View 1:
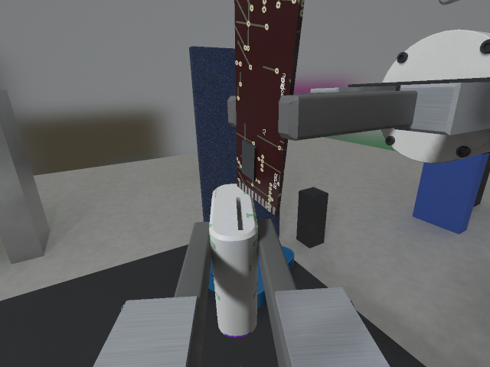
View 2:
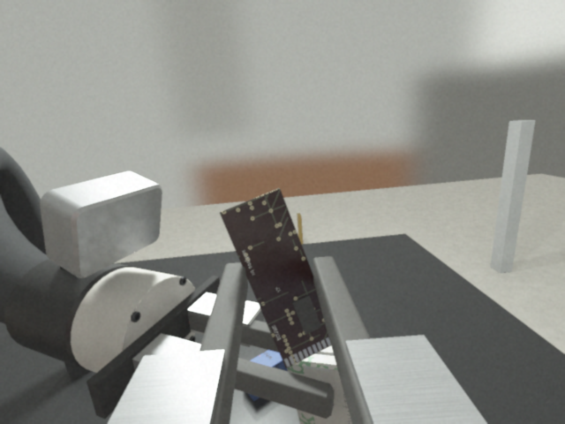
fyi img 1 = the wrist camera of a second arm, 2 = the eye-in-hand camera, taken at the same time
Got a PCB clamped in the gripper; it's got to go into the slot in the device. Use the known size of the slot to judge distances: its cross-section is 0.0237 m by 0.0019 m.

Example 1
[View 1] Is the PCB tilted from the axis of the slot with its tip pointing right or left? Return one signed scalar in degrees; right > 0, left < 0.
-1

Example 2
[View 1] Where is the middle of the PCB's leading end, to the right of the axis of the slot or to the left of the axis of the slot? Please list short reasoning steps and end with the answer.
Tip at (256, 199), slot at (239, 212)
Gap along the axis ≈ 5.2 mm
Pushed straight in, it lands at (256, 210)
Its miss has a component of 17.3 px right
Scale that way ≈ 2.48 px/mm
Offset = 17.3 / 2.48 = 7.0 mm
Answer: right

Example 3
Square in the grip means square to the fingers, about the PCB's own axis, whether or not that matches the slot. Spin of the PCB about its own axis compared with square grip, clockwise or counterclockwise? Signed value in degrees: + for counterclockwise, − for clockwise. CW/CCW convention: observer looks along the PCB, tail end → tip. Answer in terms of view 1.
10

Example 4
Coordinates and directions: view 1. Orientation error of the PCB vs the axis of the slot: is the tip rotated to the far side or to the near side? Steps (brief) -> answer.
If it were straight, the PCB would be seen about 59° from end-on
It's seen about 49° from end-on
Its tail end leans 59 - 49 = 10° to the near side, so its tip points to the far side
Answer: far side

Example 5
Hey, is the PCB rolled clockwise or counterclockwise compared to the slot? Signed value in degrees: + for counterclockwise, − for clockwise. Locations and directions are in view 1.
35

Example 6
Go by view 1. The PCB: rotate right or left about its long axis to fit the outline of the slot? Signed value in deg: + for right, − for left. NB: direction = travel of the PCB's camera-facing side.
-35

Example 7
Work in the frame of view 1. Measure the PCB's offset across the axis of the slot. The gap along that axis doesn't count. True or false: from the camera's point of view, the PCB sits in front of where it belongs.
False

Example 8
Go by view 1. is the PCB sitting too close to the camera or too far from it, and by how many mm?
too far from the camera, 0.7 mm

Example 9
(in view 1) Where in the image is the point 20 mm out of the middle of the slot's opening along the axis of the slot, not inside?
(238, 166)

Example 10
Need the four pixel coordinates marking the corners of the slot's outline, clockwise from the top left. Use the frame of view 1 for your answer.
(236, 197), (240, 197), (243, 230), (238, 230)

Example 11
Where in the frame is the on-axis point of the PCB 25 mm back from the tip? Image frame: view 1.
(259, 144)

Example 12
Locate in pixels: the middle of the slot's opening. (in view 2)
(318, 352)

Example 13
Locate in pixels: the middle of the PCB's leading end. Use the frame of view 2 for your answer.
(312, 354)

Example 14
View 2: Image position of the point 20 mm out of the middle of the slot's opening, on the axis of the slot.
(310, 311)

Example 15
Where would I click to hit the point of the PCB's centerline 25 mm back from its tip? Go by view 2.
(290, 299)

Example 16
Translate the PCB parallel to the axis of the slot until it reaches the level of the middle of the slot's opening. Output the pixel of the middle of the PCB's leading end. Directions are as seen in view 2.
(314, 365)

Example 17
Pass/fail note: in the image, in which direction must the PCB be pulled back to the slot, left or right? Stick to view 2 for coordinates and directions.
Right

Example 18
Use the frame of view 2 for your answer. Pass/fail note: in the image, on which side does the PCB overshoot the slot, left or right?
Left
